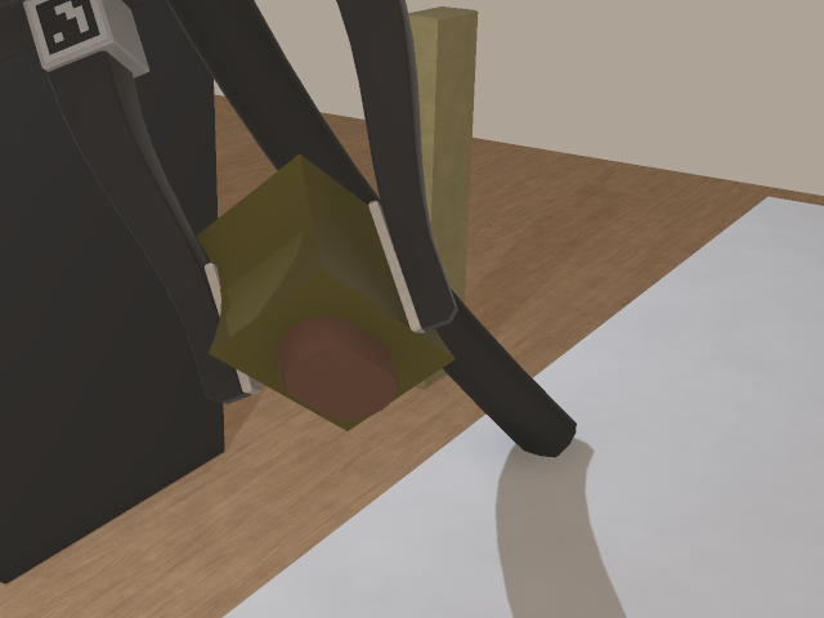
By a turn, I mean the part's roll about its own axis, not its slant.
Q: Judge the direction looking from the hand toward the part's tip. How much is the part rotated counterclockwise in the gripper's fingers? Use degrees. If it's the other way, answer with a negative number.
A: -21.0
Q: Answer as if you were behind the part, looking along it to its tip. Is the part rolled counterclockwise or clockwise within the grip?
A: Clockwise
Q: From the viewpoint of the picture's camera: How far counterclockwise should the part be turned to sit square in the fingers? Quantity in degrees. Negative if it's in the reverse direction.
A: -21.0
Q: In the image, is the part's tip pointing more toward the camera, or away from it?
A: Toward
